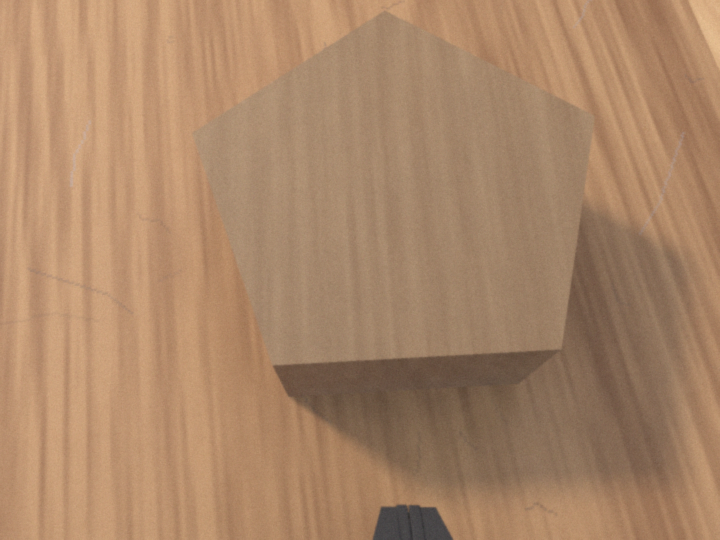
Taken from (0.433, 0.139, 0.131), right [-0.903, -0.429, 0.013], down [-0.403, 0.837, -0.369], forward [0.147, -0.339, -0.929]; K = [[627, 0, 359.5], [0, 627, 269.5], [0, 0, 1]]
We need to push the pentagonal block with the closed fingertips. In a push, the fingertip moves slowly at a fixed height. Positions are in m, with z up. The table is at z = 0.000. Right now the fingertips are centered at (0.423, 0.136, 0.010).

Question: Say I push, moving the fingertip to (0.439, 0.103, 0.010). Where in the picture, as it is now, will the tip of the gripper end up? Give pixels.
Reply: (401, 329)

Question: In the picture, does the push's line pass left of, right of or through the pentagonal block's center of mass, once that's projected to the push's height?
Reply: Through it

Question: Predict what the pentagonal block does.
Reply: It slides along with almost no turn.
